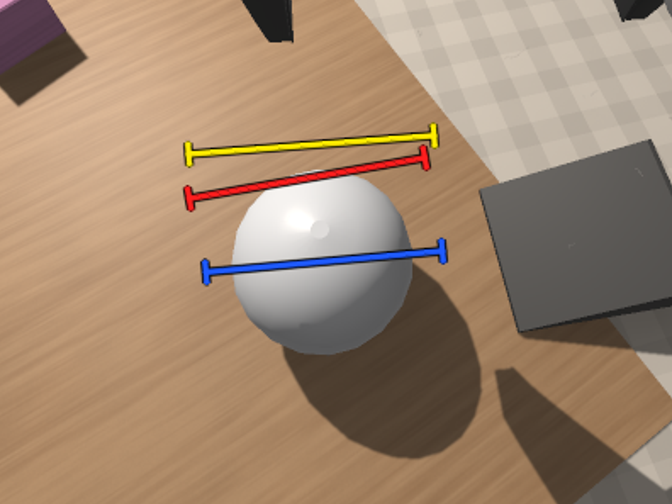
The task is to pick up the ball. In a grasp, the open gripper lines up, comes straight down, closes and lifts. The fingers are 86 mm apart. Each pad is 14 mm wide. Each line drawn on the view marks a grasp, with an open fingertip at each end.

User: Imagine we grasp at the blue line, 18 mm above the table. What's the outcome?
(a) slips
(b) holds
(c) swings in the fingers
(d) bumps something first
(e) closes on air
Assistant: b
